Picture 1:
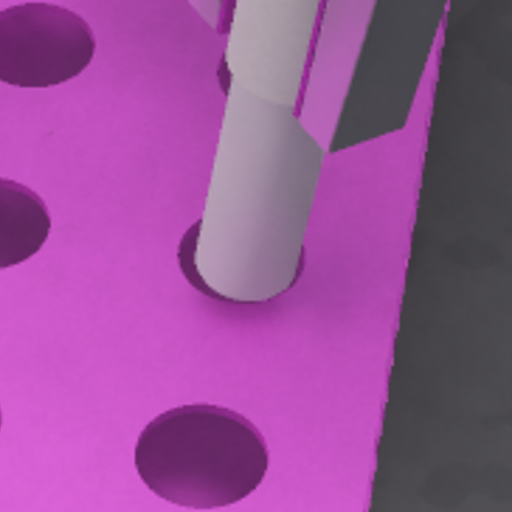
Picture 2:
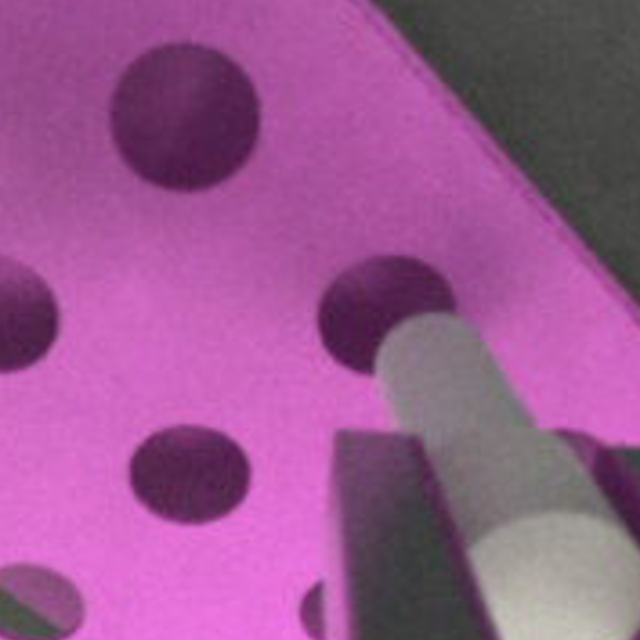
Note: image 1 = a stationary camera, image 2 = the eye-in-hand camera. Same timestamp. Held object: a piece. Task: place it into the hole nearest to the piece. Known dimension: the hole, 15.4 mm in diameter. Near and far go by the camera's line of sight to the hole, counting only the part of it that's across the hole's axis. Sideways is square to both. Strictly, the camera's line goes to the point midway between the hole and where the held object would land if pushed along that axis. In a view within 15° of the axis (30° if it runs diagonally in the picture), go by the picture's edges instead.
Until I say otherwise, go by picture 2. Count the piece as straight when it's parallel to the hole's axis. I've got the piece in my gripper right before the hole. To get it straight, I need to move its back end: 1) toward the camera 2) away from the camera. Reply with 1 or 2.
2

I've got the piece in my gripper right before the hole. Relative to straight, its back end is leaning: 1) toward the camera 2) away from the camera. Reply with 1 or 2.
1

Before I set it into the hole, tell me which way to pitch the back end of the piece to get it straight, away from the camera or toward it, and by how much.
Away from the camera by 7°

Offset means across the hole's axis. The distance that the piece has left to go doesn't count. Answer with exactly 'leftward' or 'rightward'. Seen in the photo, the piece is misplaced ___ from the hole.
rightward

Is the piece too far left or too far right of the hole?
right

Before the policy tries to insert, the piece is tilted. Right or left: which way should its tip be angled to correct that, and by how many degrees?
Right, 3 degrees

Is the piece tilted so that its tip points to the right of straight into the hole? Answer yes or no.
no

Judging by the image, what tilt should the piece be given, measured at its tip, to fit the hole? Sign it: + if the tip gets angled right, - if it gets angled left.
3°

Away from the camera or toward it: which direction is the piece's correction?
Toward the camera.
